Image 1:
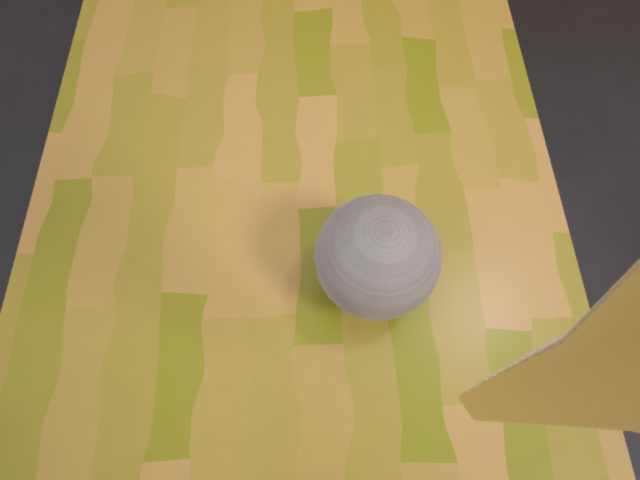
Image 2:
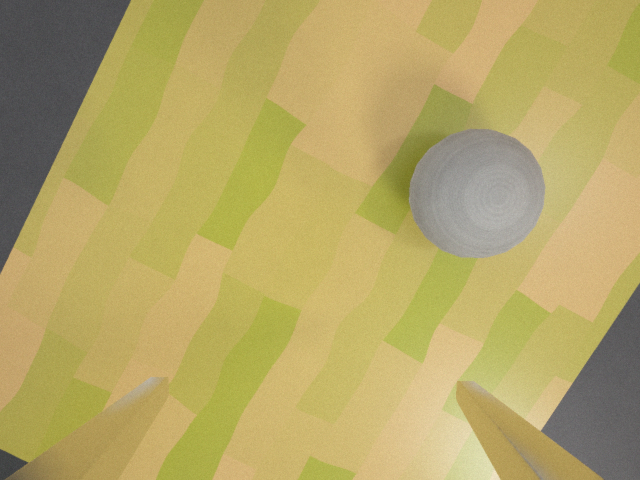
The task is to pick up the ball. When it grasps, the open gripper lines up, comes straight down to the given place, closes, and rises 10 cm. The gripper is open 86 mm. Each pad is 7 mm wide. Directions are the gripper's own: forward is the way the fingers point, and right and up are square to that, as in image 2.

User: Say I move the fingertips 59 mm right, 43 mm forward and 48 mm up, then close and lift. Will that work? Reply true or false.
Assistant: true

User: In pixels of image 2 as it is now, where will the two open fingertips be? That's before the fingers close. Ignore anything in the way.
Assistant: [358, 216] and [585, 220]
